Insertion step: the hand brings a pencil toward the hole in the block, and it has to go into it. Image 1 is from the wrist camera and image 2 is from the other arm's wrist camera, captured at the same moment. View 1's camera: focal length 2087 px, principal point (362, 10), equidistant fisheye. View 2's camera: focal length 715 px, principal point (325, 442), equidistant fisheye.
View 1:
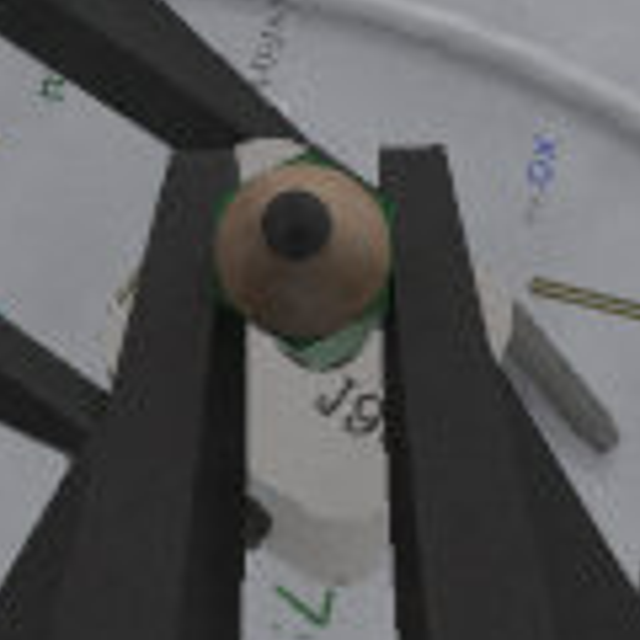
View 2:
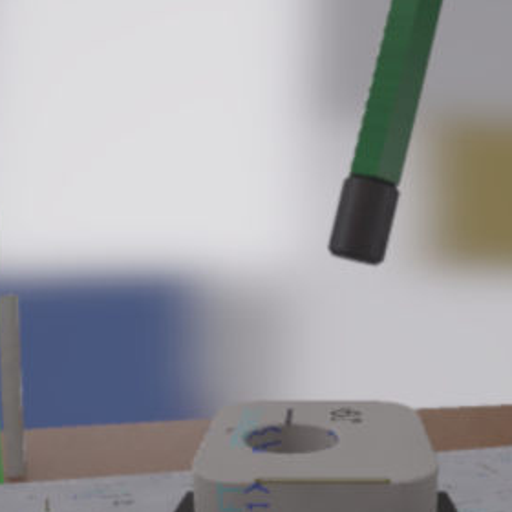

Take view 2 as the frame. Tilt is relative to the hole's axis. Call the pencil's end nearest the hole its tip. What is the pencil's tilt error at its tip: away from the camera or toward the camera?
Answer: The tip is off by 7° toward the camera.
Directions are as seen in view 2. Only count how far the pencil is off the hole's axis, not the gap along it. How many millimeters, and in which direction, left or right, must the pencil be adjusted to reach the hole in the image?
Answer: 9.9 mm, left
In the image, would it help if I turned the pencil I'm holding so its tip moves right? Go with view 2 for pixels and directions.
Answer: Yes
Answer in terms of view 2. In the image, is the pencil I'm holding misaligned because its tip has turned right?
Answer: No
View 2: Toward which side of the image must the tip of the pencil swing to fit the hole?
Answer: Right
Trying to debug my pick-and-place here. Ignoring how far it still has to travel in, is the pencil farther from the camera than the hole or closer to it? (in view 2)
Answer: Farther
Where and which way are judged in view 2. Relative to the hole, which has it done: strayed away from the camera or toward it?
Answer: away
